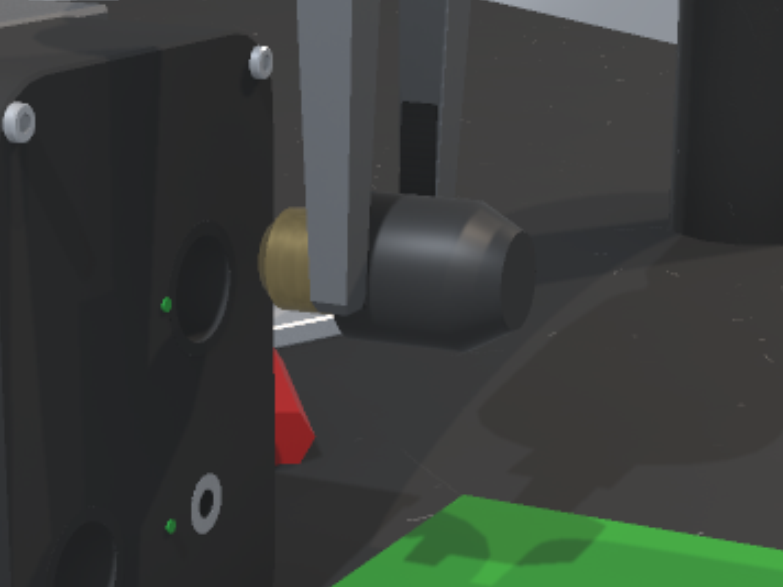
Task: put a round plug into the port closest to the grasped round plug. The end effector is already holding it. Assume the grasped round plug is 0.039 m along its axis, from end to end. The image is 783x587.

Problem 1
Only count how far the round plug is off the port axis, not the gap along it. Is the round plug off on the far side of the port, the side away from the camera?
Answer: Yes
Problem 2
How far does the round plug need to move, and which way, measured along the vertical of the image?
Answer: 6 mm toward the bottom
